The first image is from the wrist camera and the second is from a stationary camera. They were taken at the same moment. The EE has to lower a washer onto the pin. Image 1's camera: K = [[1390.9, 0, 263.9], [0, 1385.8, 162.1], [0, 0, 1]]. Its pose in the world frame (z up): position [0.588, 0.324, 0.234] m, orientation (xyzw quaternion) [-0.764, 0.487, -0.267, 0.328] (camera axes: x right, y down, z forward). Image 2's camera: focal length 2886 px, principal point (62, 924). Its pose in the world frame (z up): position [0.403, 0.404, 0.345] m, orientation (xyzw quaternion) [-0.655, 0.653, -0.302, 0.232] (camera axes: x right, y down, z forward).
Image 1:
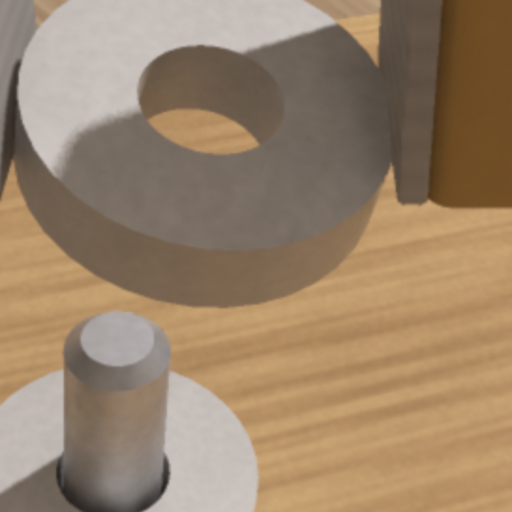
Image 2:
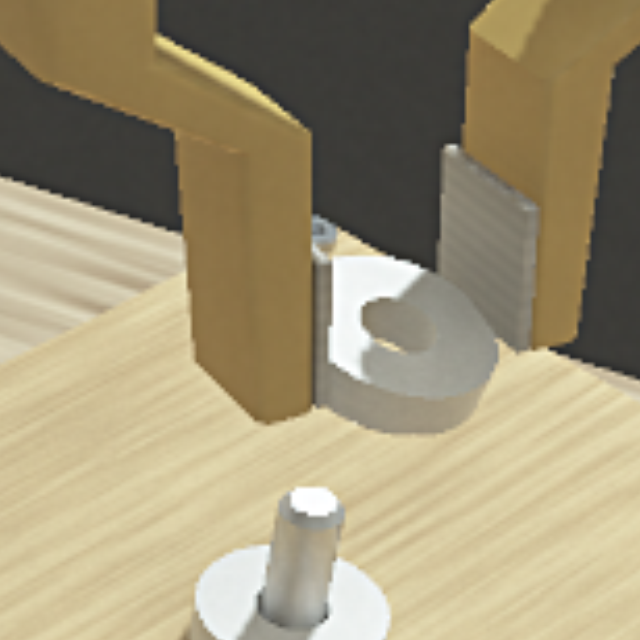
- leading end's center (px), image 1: (197, 161)
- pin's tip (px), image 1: (117, 338)
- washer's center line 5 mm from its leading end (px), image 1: (210, 102)
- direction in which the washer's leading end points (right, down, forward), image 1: [-0.18, 0.65, 0.74]
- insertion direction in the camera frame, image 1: [-0.09, 0.76, 0.64]
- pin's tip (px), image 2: (313, 500)
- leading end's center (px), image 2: (380, 366)
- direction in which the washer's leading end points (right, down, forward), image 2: [-0.24, 0.61, 0.76]
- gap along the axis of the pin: 16.6 mm
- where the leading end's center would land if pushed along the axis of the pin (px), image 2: (353, 497)
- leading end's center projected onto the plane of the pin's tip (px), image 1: (182, 352)
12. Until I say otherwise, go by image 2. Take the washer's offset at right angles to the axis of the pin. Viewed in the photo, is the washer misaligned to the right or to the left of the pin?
Right
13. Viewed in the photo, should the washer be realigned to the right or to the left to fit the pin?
Left
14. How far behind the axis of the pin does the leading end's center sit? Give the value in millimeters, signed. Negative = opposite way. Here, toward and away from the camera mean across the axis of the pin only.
+1.8
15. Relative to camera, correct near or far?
Near
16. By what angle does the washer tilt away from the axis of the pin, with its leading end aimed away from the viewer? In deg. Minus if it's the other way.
+4
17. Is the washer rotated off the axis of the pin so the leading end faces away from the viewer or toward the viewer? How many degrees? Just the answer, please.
away, 4°
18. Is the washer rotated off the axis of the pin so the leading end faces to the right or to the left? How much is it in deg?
left, 9°
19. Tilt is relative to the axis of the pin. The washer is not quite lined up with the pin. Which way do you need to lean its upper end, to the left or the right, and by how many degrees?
To the left, 9°
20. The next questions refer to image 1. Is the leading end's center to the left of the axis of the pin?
no
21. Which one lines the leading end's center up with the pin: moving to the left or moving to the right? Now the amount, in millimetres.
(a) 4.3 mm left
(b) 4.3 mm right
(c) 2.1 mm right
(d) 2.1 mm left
a
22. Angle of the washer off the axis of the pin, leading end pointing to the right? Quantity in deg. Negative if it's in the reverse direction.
-5
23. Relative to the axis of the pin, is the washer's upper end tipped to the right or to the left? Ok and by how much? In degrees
right, 5°
